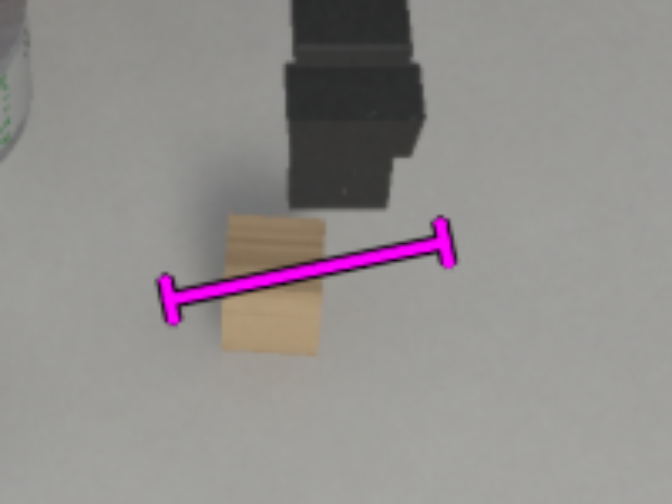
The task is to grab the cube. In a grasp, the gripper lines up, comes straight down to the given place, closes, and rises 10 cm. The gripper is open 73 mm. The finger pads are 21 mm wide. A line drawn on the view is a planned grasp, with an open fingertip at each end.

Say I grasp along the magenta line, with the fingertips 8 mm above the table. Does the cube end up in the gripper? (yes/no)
yes
